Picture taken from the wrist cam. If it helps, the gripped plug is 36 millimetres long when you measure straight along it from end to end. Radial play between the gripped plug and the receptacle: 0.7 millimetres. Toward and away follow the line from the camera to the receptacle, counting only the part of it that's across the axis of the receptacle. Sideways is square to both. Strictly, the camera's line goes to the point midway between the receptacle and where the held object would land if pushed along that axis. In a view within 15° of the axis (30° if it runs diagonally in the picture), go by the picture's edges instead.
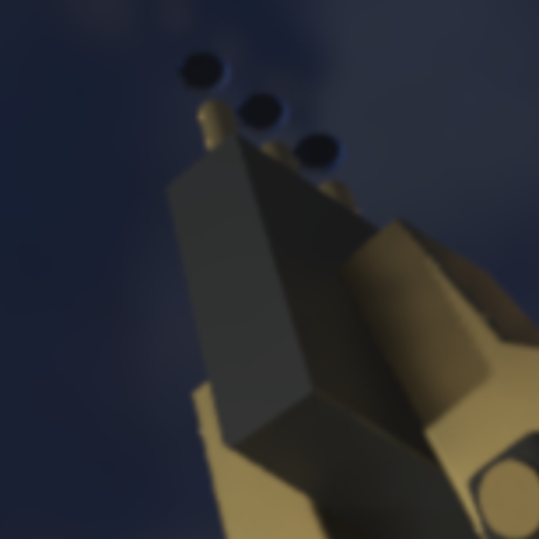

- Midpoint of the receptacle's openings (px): (261, 114)
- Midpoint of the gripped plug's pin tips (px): (275, 152)
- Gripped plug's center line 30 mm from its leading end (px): (365, 421)
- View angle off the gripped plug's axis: 44 degrees
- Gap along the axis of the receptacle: 6.3 mm
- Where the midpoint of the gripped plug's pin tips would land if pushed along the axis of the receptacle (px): (260, 114)
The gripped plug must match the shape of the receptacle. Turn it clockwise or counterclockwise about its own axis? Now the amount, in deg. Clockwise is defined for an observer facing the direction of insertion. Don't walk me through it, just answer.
Counterclockwise, 1 degree
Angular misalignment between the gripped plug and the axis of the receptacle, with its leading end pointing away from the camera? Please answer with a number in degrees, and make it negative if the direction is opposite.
-4
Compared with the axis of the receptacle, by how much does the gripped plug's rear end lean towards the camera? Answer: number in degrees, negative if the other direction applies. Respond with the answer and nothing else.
-4
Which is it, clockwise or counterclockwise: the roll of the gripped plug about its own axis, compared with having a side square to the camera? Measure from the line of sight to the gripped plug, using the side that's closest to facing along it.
Counterclockwise
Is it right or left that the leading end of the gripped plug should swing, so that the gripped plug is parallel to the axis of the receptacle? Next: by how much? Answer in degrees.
Left, 1 degree
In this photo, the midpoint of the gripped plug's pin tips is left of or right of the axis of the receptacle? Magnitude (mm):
Left, 0.1 mm
